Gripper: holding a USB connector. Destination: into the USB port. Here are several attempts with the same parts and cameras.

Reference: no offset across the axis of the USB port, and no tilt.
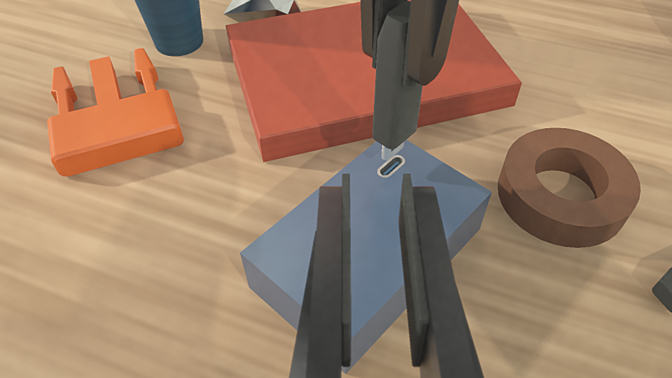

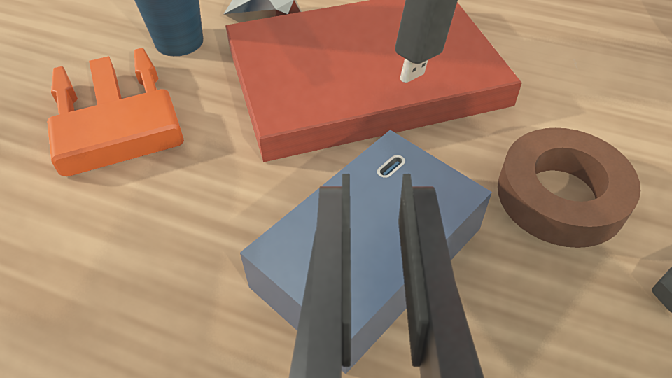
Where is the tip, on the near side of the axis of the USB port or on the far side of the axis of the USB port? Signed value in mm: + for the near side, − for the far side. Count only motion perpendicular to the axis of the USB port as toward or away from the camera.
-3.9
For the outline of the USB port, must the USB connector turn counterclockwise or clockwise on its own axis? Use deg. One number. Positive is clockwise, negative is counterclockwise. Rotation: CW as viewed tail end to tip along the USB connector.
-2.4
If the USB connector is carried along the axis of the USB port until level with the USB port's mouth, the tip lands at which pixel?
(402,157)

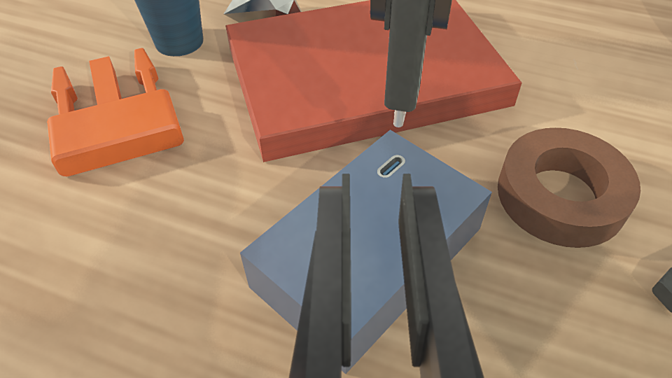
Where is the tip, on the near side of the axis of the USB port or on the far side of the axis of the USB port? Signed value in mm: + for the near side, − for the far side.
-1.8
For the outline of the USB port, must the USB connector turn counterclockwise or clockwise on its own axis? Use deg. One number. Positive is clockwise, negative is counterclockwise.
+29.6
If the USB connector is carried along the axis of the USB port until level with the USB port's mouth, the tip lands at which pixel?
(395,161)

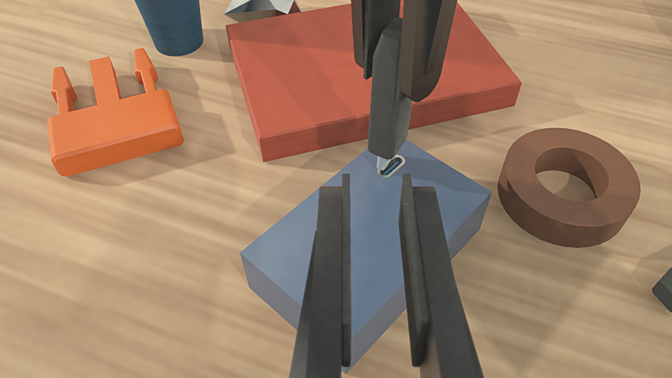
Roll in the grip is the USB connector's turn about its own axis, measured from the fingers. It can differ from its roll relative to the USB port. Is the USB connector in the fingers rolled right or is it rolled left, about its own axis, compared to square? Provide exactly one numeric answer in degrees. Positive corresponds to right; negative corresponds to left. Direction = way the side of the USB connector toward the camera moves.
+17.5
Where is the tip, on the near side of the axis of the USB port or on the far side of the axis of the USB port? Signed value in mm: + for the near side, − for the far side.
-0.6
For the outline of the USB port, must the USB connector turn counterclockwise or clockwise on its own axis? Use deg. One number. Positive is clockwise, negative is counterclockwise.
+13.0
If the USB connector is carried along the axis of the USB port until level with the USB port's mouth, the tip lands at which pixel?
(385,164)

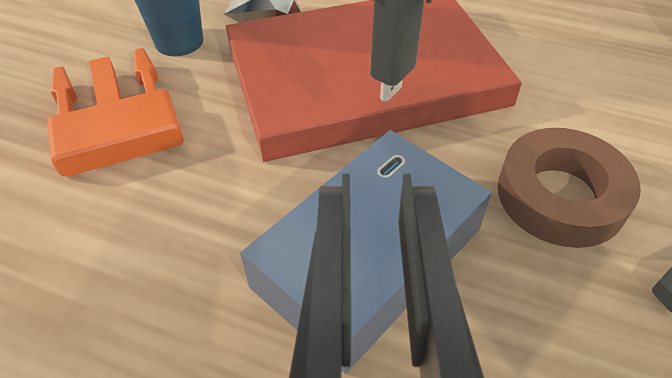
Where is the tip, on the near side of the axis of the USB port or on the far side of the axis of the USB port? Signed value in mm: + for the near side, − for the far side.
-5.0
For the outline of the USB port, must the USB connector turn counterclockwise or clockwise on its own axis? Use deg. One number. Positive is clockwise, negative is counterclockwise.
+6.8
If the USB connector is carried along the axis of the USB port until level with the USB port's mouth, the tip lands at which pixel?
(385,153)

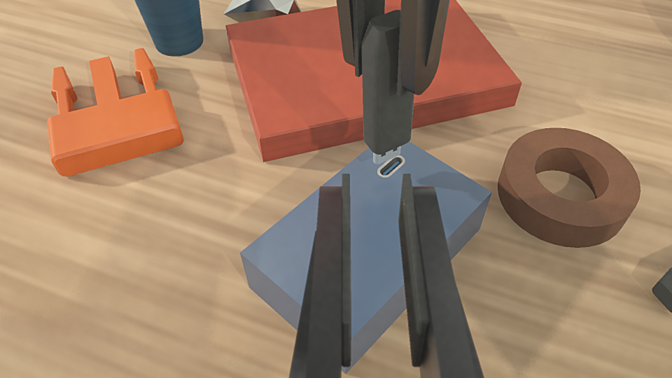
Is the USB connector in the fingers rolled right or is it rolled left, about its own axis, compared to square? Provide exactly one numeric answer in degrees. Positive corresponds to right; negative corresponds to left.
-24.9
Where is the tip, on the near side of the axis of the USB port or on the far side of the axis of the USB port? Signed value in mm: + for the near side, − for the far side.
+2.3
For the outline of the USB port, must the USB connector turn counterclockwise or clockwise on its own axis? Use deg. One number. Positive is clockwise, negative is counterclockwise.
-19.6
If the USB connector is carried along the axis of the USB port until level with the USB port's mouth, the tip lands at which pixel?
(385,171)

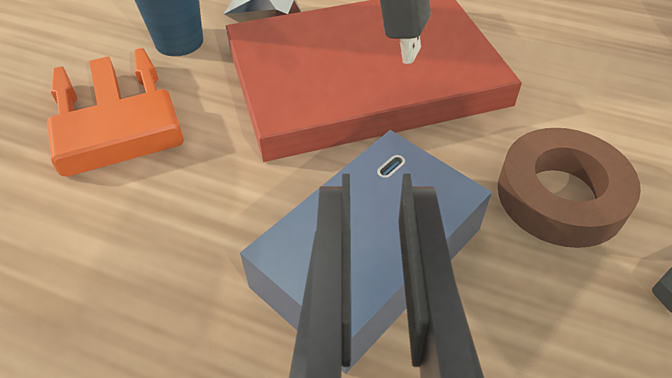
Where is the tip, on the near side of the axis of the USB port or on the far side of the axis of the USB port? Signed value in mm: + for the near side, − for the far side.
+2.8
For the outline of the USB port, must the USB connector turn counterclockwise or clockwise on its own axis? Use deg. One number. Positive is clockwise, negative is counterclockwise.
+22.1
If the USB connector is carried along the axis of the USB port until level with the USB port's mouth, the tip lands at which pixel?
(398,174)

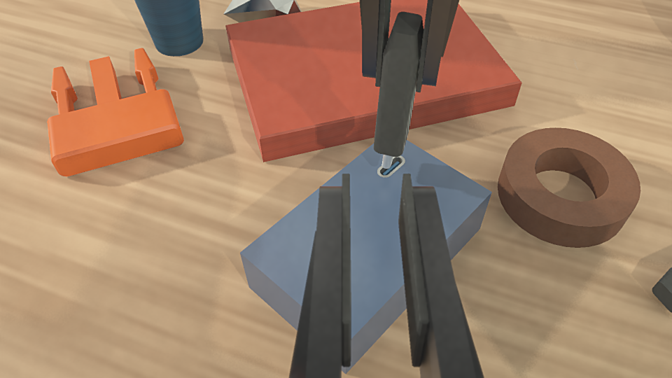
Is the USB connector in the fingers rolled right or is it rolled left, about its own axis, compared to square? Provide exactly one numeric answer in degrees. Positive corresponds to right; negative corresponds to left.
-3.4
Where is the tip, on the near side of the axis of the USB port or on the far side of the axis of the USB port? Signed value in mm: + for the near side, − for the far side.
+1.2
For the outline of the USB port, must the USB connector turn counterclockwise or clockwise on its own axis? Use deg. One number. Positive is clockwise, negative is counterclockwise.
+27.2
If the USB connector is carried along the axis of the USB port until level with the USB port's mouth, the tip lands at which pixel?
(387,168)
